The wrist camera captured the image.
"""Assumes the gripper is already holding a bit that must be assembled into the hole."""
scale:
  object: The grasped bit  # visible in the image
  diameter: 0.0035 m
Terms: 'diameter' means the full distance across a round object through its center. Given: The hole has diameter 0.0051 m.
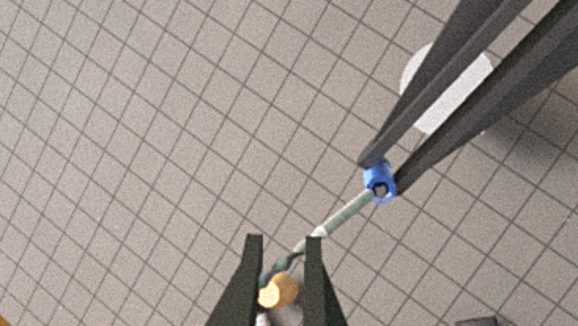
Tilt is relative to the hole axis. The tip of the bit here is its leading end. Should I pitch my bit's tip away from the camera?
Yes.
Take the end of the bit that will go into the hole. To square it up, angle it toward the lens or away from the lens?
Away from the lens
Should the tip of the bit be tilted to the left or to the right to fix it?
The tip should be tilted to the left.
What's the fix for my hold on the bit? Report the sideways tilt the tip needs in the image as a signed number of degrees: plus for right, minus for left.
-31°
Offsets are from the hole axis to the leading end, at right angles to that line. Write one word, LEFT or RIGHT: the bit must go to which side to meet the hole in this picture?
RIGHT
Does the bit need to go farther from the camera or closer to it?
Farther from the camera, by 0.8 mm.
